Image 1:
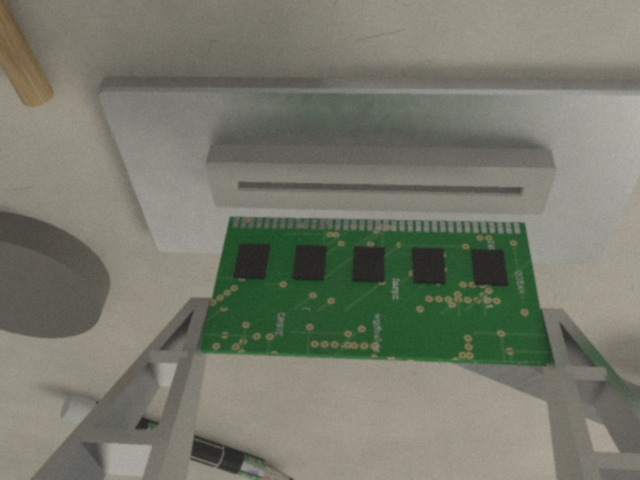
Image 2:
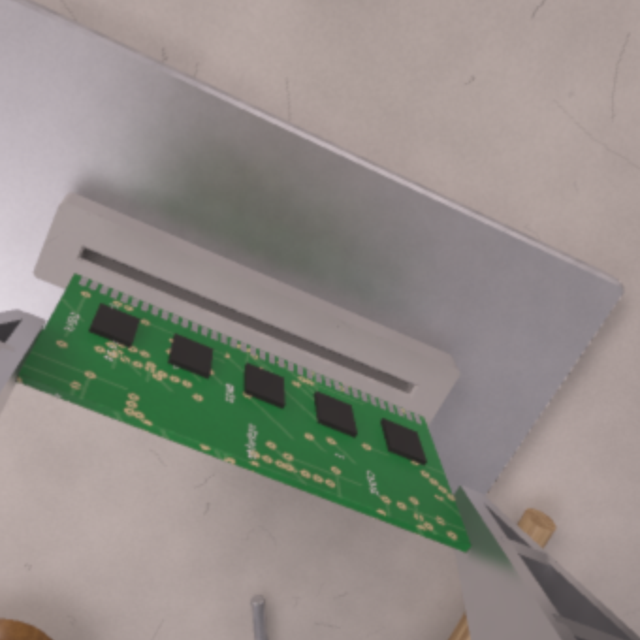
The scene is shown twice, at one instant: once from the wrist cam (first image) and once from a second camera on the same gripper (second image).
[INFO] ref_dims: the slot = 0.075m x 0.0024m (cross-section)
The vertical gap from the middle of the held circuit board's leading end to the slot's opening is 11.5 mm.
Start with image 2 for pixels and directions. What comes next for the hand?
It's lined up and straight, so push it straight in.
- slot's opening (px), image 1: (376, 188)
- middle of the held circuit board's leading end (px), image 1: (374, 220)
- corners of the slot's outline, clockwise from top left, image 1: (239, 183), (518, 188), (516, 195), (240, 189)
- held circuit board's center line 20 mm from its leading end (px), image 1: (372, 284)
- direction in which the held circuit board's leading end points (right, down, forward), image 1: [0.07, -0.76, 0.65]
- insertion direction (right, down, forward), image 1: [0.08, -0.76, 0.64]
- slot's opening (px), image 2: (254, 325)
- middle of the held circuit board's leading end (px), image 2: (255, 351)
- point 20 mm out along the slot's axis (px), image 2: (255, 370)
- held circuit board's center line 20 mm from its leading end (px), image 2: (255, 403)
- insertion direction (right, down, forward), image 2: [-0.04, -0.39, 0.92]
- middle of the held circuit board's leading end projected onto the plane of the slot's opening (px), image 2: (254, 326)
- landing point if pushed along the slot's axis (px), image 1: (375, 188)

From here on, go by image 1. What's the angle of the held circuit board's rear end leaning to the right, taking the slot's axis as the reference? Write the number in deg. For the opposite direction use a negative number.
0
